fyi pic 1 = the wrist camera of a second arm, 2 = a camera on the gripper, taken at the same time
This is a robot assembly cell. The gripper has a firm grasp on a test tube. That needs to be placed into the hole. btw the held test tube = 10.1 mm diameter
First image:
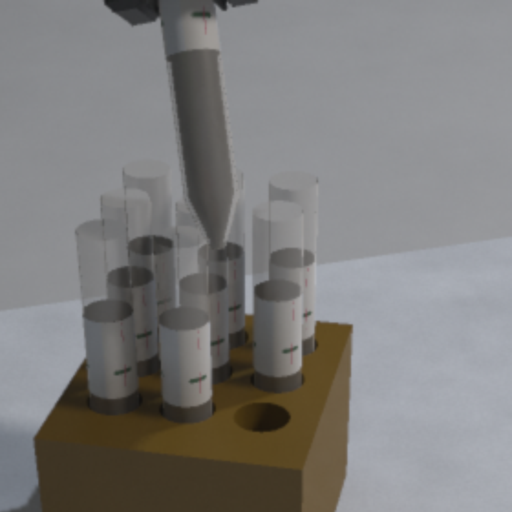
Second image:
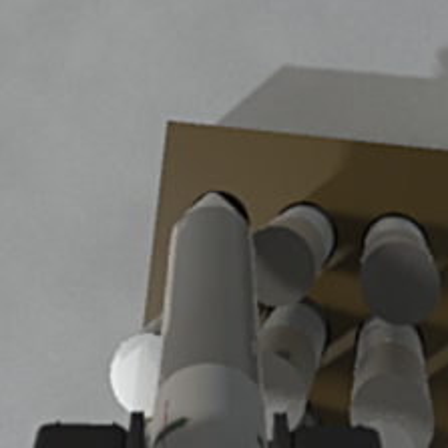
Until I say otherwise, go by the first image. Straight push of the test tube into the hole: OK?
Not yet. Swing the test tube's back end 7° to the right and 30° nearer to the camera, pivoting on its tip. Shift the test tube 8.1 mm to the right and 5.5 mm further from the camera. Then slide it straight in.
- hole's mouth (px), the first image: [261, 417]
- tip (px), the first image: [218, 248]
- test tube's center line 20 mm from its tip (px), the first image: [203, 138]
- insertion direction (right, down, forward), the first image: [0.00, 0.80, 0.60]
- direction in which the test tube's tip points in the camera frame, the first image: [0.13, 0.98, 0.12]
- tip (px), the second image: [212, 201]
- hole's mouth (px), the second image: [218, 224]
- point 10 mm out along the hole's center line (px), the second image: [206, 229]
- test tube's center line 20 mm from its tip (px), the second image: [211, 302]
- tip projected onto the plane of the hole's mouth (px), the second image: [258, 187]
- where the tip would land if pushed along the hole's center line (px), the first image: [222, 431]
